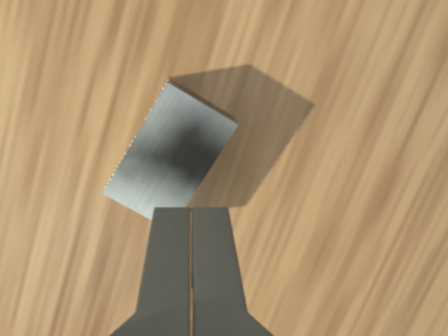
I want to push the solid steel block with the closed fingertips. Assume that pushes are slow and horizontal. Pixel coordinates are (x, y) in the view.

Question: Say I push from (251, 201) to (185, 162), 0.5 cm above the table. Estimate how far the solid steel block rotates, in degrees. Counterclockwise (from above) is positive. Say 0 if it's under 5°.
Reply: 0
